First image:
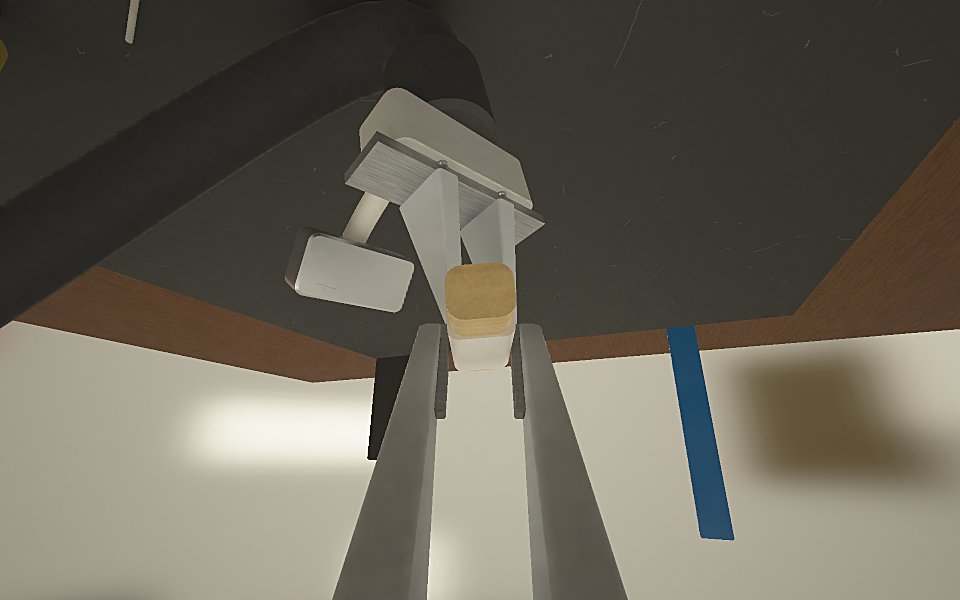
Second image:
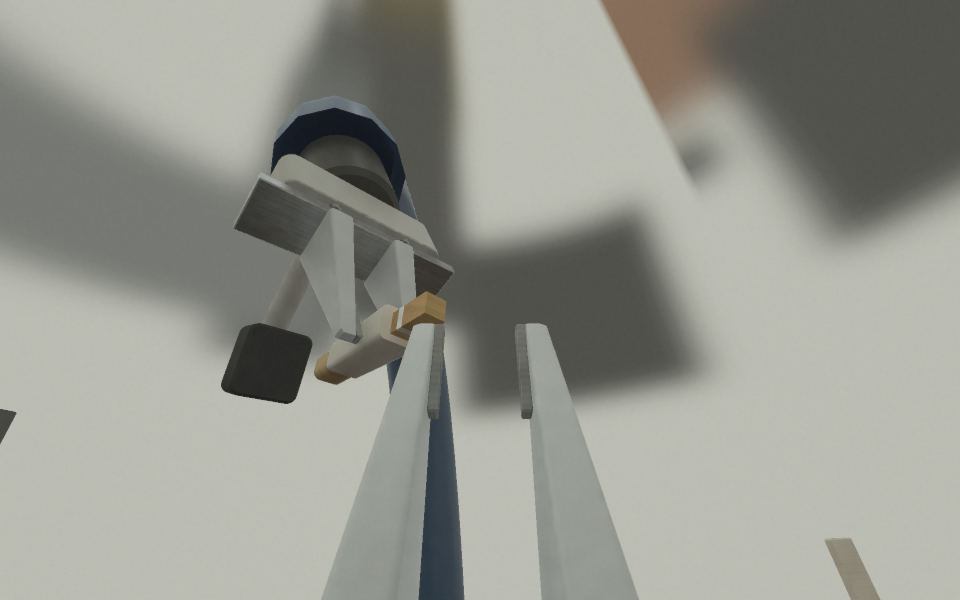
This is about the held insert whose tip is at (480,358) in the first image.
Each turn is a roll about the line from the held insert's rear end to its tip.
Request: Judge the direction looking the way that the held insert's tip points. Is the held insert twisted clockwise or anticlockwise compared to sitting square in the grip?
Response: anticlockwise
